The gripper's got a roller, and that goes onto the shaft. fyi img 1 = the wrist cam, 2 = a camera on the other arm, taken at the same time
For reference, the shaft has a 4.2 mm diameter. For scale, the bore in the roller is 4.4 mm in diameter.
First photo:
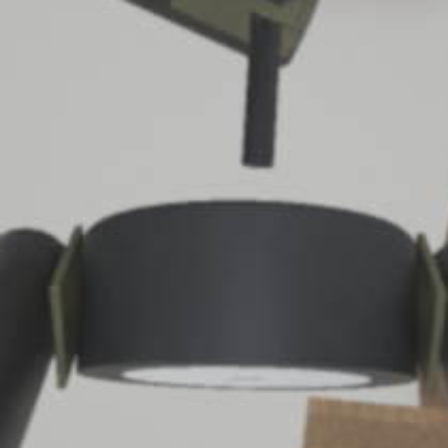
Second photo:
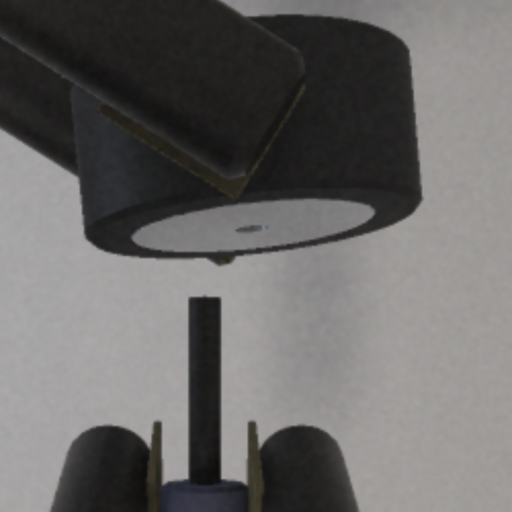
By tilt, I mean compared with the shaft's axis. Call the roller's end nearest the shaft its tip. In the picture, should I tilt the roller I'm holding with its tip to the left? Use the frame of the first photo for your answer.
No
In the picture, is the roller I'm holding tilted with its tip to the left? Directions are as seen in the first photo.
Yes
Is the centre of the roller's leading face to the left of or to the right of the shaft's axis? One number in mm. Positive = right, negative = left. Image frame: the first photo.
-0.4
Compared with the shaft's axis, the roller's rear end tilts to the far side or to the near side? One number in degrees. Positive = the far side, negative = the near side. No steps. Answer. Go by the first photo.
-5.5
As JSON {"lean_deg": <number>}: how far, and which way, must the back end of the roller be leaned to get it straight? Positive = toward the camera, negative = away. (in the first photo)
{"lean_deg": -5.5}
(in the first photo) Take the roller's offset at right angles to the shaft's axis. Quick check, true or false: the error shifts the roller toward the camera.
False
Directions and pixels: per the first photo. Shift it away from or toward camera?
Toward
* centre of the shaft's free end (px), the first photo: (257, 165)
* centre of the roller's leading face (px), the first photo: (249, 239)
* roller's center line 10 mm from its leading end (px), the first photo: (248, 315)
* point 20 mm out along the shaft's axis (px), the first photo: (248, 325)
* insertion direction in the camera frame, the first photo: [0.06, -0.99, 0.13]
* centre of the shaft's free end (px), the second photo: (204, 297)
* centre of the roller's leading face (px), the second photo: (252, 228)
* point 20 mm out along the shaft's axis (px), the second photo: (204, 138)
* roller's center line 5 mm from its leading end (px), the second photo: (248, 189)
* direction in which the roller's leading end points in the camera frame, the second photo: [0.10, 0.99, 0.04]
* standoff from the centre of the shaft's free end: 8.7 mm
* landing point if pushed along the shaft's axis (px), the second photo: (252, 297)
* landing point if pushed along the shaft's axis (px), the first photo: (253, 174)
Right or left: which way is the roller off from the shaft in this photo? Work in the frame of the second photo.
It's off to the right.
